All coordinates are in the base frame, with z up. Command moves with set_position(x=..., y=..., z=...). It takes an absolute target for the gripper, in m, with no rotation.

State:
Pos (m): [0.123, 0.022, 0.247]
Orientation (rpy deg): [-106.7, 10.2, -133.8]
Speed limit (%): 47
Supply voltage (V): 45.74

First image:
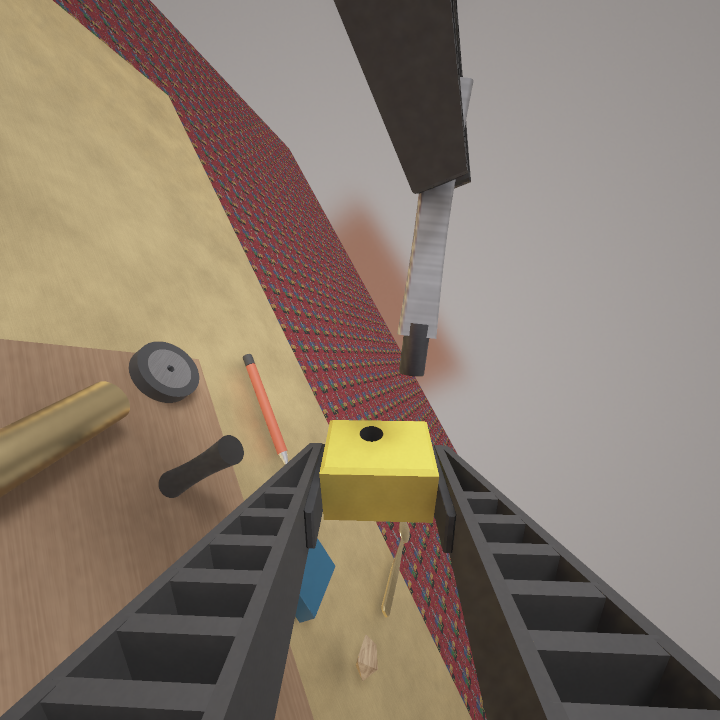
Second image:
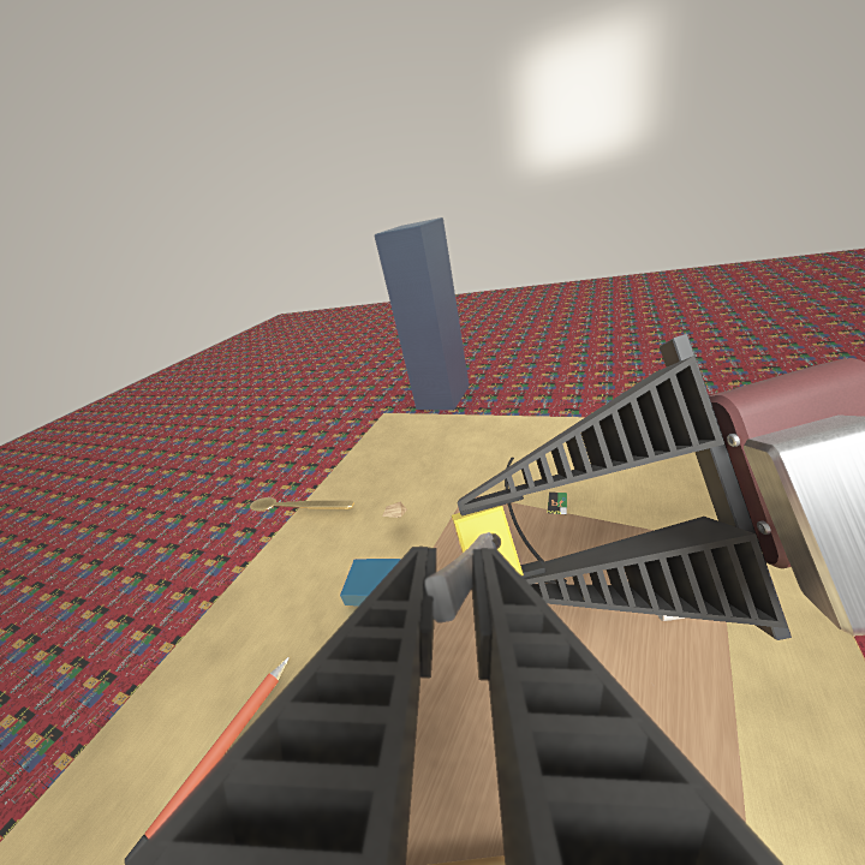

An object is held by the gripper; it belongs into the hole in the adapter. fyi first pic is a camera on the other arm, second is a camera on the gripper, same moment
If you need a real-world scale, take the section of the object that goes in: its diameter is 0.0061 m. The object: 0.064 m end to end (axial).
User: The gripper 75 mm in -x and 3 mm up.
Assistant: set_position(x=0.048, y=0.022, z=0.250)
